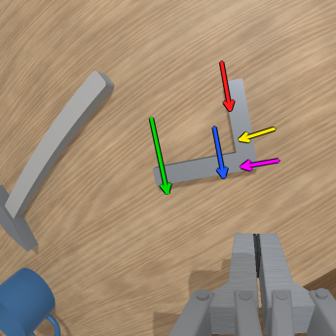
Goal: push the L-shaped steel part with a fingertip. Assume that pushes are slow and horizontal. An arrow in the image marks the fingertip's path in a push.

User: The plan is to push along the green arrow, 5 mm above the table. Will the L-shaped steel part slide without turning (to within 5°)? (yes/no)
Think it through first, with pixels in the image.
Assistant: The push goes from (151, 118) to (167, 192).
In the image, it goes mostly down.
The center of mass is at (218, 146).
The push's line passes left of the center of mass.
Pushing down, left of the center of mass, turns it counterclockwise.
Answer: no
